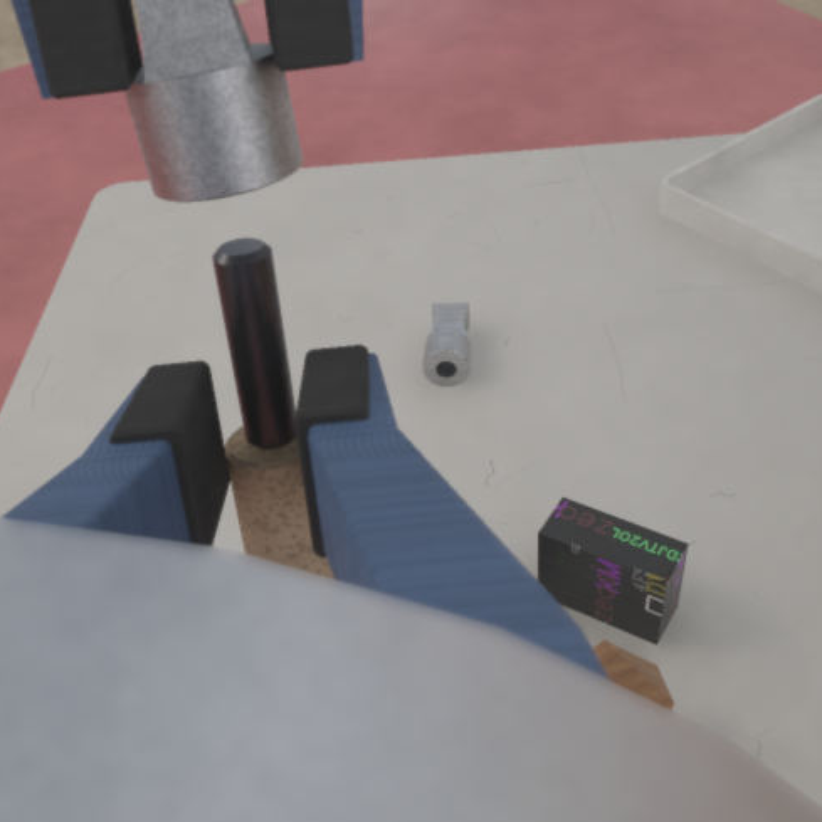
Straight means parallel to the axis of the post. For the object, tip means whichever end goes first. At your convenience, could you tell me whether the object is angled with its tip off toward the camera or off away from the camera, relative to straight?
Toward
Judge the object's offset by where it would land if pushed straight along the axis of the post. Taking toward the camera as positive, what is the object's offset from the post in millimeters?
1.4 mm
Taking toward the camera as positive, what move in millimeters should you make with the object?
-1.4 mm
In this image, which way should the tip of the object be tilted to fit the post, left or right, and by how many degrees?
Left, 4 degrees
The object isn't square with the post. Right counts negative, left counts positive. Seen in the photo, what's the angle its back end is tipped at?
4°
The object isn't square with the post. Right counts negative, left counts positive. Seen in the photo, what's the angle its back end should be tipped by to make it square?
-4°
